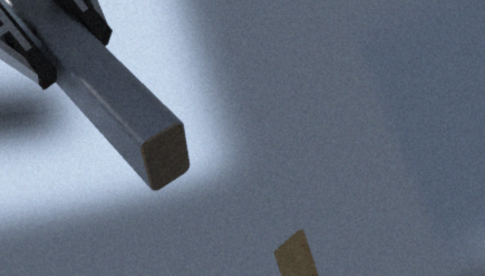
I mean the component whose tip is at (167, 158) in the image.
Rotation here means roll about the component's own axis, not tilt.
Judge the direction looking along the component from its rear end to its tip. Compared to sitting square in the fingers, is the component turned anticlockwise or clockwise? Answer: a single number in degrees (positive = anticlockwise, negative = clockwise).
7
